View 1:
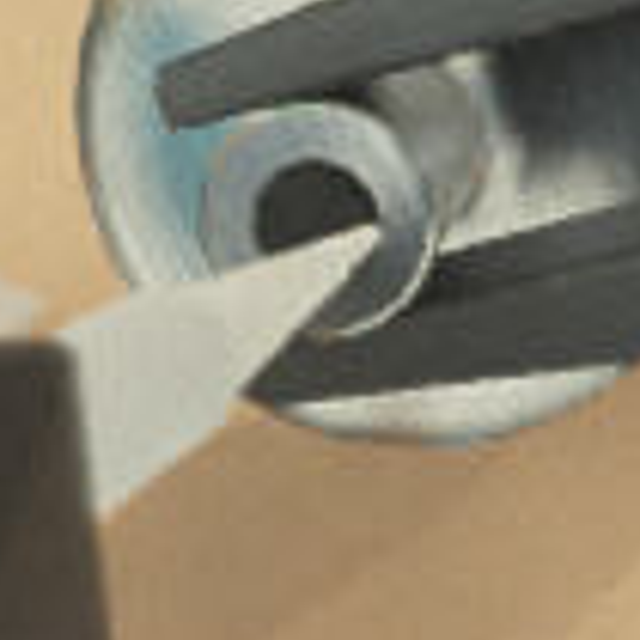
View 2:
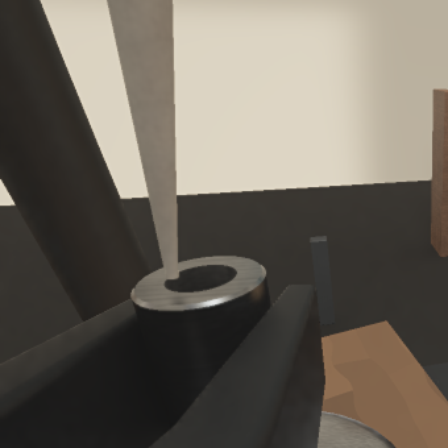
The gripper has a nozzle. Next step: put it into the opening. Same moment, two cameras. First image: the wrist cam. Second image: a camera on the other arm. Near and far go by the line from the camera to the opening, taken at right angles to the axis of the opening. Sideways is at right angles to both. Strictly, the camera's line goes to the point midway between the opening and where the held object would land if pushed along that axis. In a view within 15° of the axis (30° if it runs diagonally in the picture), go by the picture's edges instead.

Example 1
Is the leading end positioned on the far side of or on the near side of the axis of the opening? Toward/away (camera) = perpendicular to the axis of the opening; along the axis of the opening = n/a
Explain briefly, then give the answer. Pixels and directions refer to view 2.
View 2: leading end at [172, 277], opening at [201, 277]
View 1: leading end at [371, 235], opening at [316, 223]
Let g be the gap along the axis, d the offset away from view 2's camera, and s the offset to the right in view 2
s ≈ -3.0 mm
In view 2 it looks 0.6 mm out along the axis: 0.93 g + 0.38 d + 0.01 s = 0.6
In view 1 it looks -1.7 mm out along the axis: 0.24 g + 0.97 d + 0.02 s = -1.7
Solving: g = 1.5 mm, d = -2.1 mm
=> Near side
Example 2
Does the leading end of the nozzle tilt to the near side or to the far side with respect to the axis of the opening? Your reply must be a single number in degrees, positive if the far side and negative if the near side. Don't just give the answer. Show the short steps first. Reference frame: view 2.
If it were straight, the nozzle would be seen about 68° from end-on
It's seen about 74° from end-on
Its tail end leans 74 - 68 = 6° to the far side, so its leading end points to the near side
=> -6
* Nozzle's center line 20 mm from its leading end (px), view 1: [260, 305]
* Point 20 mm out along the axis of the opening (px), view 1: [250, 291]
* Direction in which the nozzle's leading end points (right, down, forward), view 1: [0.14, -0.18, 0.97]
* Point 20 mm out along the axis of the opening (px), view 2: [163, 101]
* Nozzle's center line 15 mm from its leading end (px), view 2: [156, 139]
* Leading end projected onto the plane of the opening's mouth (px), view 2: [175, 289]
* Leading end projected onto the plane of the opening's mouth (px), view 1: [374, 230]
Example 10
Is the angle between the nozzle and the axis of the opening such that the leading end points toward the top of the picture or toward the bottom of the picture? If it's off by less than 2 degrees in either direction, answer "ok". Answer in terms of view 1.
ok
